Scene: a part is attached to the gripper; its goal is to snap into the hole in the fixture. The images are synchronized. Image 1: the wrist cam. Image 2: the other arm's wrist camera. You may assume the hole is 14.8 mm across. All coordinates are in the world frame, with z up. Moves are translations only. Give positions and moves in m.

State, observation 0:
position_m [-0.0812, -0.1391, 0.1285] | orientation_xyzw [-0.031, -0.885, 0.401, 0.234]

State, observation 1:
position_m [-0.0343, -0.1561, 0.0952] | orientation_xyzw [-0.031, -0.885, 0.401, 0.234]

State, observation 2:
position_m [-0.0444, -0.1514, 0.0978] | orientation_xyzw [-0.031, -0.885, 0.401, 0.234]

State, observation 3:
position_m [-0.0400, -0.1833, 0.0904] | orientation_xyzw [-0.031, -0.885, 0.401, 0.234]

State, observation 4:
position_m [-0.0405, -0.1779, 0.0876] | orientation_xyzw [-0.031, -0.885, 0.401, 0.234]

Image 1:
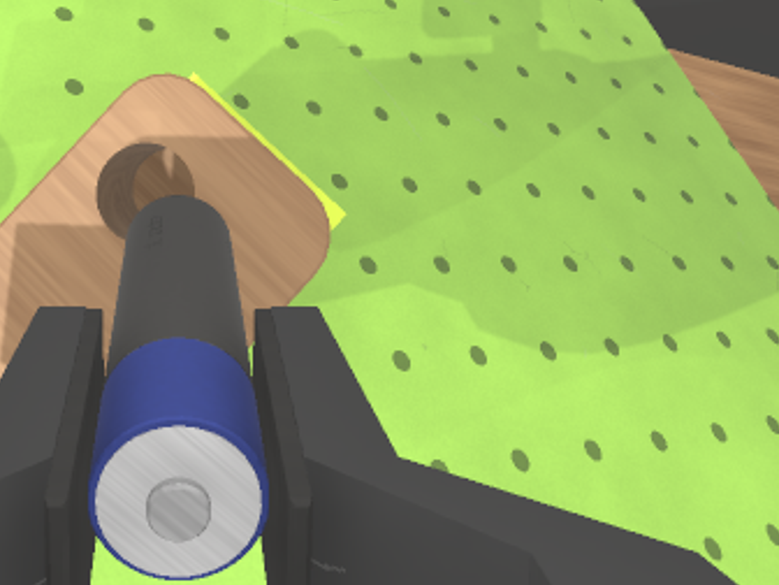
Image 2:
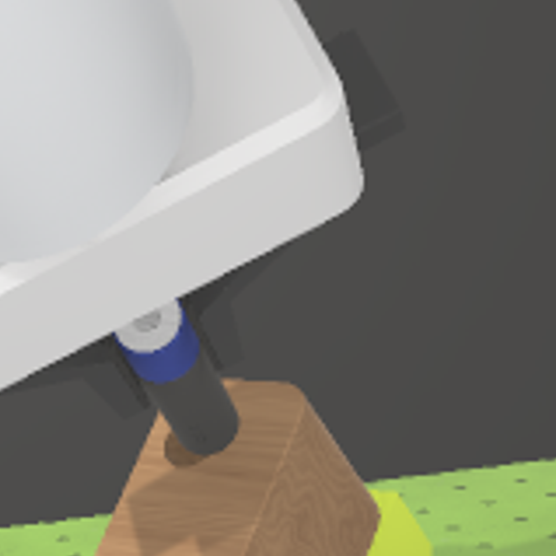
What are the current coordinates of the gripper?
[-0.0405, -0.1779, 0.0876]

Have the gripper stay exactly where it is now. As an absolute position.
[-0.0405, -0.1779, 0.0876]

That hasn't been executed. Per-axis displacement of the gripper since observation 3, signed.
[-0.0005, 0.0054, -0.0028]
